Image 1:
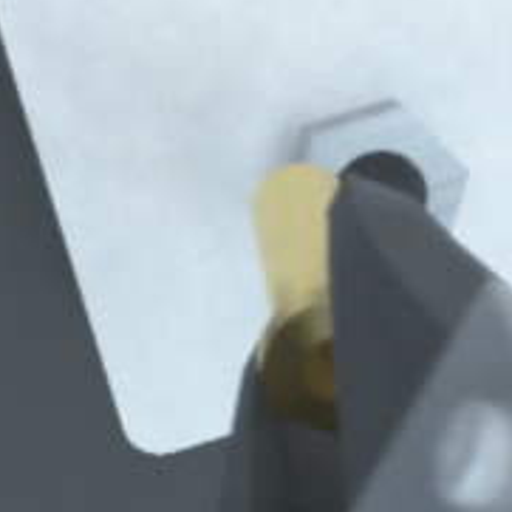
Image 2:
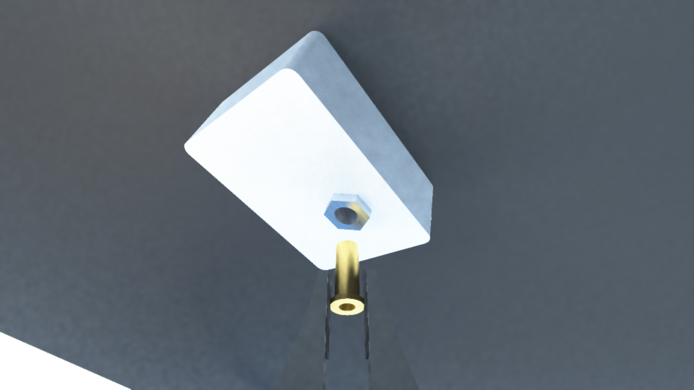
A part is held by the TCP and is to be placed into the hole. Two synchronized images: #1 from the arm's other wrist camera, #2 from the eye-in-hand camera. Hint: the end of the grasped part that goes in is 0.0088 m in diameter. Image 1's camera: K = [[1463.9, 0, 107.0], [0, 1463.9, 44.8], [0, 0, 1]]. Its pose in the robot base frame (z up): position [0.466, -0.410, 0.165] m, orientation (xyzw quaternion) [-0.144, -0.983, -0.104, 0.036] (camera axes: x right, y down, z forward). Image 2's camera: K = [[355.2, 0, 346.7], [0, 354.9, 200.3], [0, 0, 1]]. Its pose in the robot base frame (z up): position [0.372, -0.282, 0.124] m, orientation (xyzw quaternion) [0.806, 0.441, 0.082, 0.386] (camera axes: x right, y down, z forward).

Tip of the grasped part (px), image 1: (299, 207)
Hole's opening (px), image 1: (379, 198)
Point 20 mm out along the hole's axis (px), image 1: (447, 270)
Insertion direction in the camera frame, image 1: [-0.10, -0.19, 0.98]
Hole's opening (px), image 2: (346, 216)
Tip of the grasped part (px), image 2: (347, 247)
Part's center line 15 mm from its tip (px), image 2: (347, 281)
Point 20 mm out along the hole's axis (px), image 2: (334, 258)
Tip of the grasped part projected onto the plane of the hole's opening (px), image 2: (350, 232)
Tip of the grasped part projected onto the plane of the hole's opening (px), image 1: (281, 184)

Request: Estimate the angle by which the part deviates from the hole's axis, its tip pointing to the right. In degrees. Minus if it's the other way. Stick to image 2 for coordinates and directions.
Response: -12.1

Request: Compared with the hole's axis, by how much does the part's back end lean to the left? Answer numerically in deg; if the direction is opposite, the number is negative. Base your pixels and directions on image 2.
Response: -12.1

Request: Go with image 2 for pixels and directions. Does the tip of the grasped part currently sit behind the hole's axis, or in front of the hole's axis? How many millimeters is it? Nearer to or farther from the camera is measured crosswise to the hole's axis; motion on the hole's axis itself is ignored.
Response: 9.0 mm behind

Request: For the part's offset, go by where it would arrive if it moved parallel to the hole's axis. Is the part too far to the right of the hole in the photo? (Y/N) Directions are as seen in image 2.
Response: Y

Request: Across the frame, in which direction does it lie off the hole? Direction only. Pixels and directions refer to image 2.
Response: right
